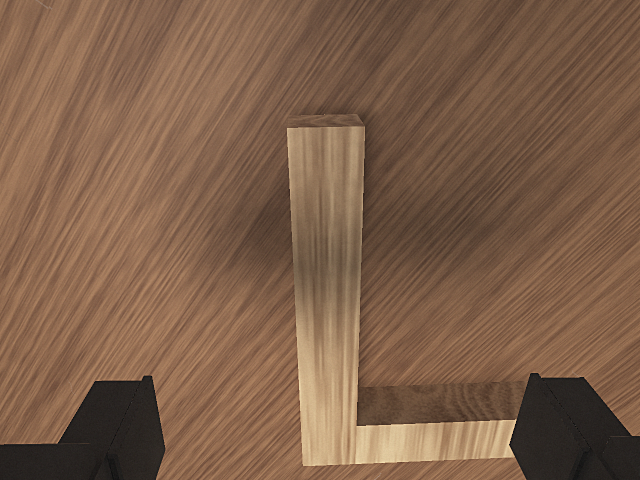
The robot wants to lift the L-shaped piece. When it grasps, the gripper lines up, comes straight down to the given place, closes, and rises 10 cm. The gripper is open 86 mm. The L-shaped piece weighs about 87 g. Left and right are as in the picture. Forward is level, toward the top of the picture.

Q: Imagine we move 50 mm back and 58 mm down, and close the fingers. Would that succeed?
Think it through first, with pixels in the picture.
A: Open fingertips: [220, 390] and [430, 388]
Their height above the table: 28 mm
Way in: clear.
Between the pads: nothing. They close 5 mm short of it.
Answer: No
